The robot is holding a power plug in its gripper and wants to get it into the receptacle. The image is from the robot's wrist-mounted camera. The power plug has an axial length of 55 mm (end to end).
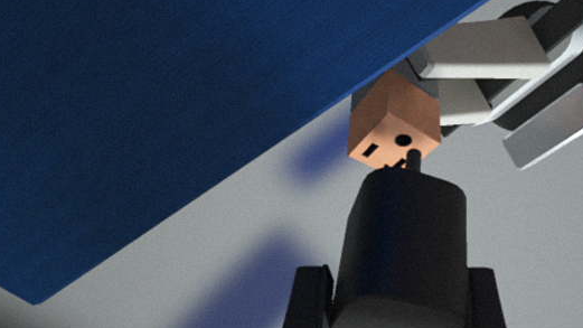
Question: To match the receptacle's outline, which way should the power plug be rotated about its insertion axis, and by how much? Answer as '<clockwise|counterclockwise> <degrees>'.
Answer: clockwise 17
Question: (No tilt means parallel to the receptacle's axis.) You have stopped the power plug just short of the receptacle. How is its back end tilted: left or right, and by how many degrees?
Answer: Left, 4°
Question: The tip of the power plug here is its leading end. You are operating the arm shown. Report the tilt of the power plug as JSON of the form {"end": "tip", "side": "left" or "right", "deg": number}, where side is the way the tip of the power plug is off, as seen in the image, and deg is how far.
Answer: {"end": "tip", "side": "right", "deg": 4}
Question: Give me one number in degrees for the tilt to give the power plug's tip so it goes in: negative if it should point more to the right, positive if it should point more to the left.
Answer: +4°
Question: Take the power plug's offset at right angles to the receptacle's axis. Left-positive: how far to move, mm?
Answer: 5 mm
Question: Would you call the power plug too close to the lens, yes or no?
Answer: Yes
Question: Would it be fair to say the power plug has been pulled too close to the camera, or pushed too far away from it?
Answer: pulled
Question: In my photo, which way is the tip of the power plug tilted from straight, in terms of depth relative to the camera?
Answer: Away from the camera
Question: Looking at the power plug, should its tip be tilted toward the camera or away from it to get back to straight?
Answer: toward
